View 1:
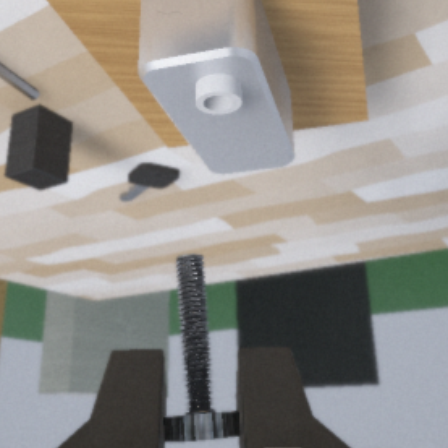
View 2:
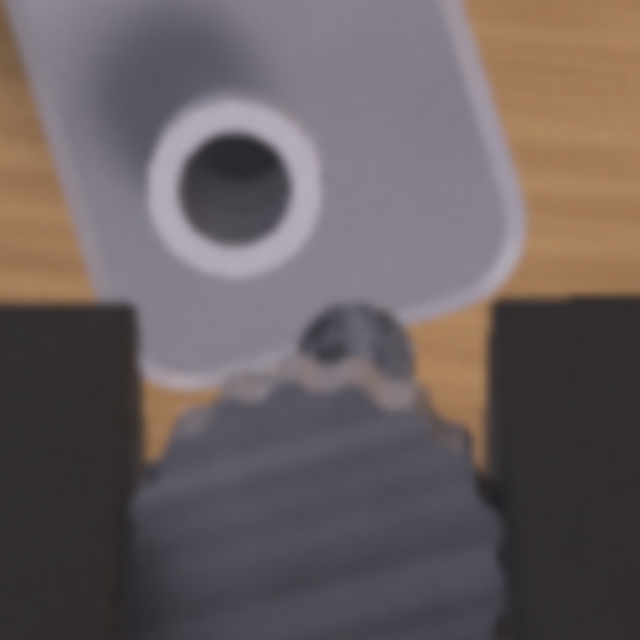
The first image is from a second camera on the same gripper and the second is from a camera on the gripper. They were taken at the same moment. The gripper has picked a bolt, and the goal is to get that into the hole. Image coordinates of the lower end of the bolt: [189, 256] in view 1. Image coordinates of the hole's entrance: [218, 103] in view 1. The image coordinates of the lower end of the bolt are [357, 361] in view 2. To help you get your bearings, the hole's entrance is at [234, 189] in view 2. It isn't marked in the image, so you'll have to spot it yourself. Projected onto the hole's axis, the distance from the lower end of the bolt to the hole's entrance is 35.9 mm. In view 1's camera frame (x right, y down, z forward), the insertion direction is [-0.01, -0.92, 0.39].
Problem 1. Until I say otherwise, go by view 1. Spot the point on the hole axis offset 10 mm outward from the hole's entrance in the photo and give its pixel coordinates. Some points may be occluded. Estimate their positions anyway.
[219, 143]
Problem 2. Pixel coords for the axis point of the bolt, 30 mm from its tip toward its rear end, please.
[200, 416]
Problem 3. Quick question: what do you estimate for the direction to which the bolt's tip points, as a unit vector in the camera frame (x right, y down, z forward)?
[-0.08, -0.93, 0.36]
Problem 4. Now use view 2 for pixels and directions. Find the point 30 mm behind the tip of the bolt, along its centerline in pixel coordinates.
[319, 550]
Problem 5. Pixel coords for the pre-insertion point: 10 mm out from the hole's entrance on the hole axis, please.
[231, 224]
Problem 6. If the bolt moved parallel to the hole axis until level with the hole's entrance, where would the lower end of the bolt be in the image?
[344, 205]
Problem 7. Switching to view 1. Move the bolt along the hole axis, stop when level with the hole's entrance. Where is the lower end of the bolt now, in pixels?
[189, 101]
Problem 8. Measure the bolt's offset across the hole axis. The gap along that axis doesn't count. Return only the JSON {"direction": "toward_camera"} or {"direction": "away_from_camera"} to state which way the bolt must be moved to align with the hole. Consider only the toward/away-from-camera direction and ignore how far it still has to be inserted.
{"direction": "away_from_camera"}
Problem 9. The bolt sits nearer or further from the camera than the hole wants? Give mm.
Nearer, 1.1 mm.
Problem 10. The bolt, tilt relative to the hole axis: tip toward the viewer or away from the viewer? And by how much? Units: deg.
Toward, 1°
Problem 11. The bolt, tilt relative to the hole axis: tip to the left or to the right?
Left
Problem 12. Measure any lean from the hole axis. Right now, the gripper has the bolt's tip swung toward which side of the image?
Left
